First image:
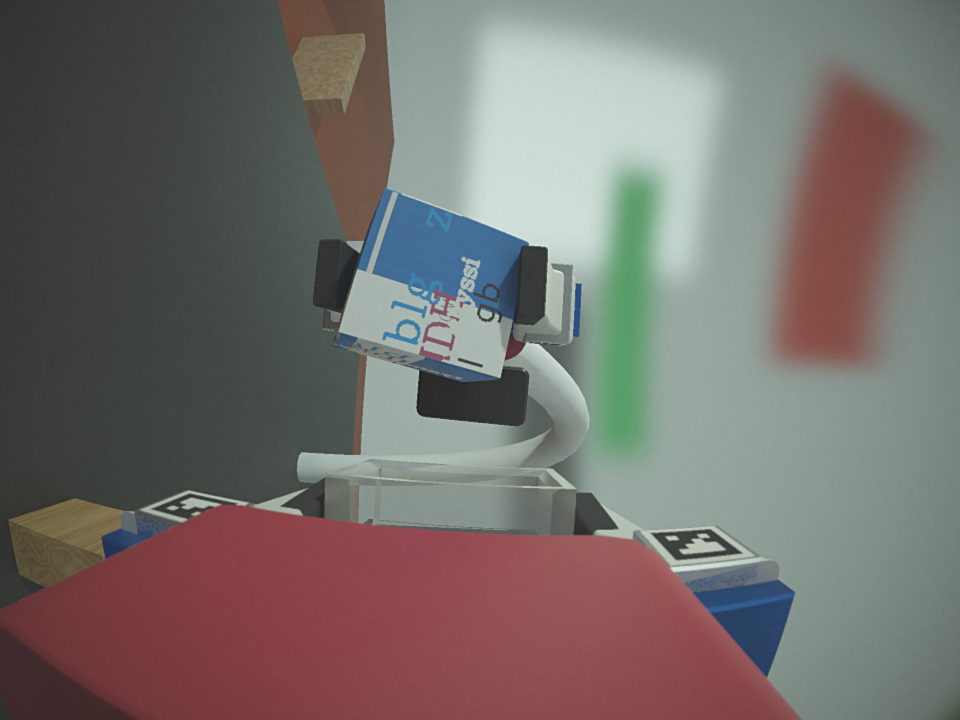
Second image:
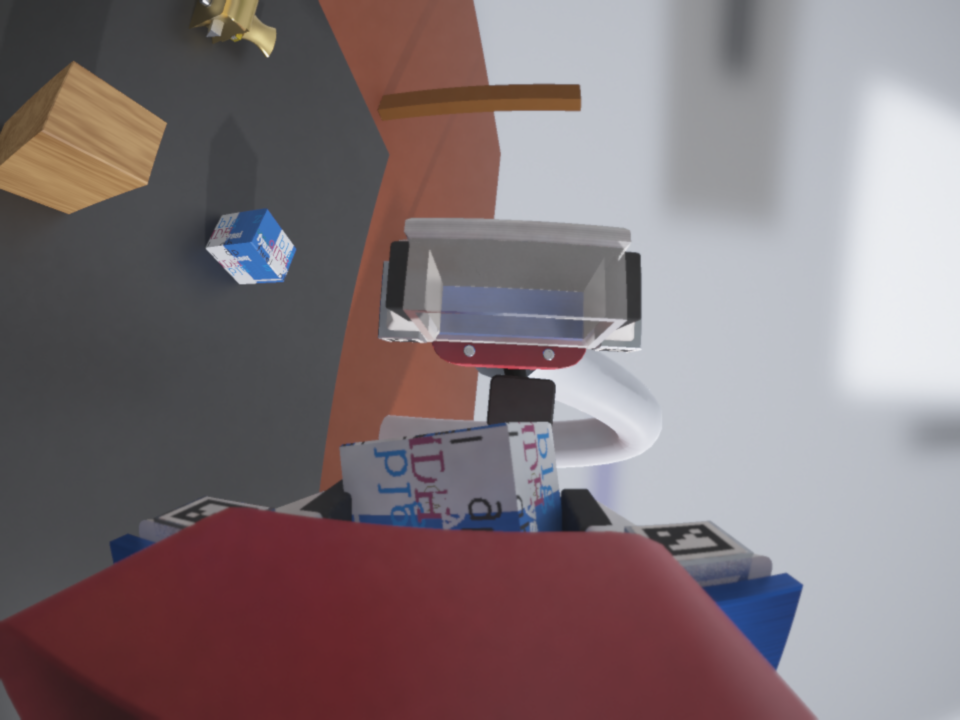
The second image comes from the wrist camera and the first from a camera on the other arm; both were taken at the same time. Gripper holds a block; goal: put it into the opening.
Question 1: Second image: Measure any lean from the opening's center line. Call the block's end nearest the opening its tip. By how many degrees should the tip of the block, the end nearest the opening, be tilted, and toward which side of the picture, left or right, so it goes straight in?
10° to the right
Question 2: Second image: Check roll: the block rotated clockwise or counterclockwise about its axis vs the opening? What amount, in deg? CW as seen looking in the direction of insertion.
Counterclockwise, 24 degrees
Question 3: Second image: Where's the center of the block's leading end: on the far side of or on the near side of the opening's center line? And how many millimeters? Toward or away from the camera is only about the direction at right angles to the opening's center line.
Near side, 12.4 mm
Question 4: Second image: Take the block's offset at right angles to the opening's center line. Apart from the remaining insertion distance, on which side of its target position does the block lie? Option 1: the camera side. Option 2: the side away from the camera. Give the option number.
1
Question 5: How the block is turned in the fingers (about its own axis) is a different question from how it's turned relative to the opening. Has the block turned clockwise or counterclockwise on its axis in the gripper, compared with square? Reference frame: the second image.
Counterclockwise
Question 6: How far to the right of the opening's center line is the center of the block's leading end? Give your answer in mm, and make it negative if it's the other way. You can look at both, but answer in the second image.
-16.6
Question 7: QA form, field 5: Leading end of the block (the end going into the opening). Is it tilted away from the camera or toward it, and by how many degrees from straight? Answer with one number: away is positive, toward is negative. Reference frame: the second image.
3°
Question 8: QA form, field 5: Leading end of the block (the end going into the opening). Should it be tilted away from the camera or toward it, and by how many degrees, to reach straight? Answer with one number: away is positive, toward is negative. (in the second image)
-3°
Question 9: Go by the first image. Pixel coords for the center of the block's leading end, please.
(409, 362)
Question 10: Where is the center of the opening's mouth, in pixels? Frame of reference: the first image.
(455, 473)
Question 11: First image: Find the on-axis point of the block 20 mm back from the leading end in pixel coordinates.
(426, 298)
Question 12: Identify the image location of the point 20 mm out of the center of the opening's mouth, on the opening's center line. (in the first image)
(458, 396)
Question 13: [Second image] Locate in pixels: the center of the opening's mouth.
(513, 331)
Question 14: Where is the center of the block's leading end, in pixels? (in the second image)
(445, 434)
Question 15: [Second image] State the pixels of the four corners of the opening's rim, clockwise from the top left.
(423, 314), (605, 323), (583, 344), (439, 338)
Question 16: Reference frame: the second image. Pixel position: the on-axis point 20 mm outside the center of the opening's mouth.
(510, 400)
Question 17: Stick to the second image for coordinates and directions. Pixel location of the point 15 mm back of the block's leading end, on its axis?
(452, 493)
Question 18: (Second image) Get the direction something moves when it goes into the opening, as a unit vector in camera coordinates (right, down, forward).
[0.05, -0.99, 0.14]
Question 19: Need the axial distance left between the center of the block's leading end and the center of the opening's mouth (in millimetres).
30.0 mm
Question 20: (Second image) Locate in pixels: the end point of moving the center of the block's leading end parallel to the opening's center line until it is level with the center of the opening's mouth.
(453, 317)
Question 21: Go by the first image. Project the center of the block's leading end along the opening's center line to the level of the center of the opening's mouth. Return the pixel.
(404, 463)
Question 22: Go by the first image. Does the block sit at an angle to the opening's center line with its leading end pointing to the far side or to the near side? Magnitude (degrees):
Near side, 1 degree
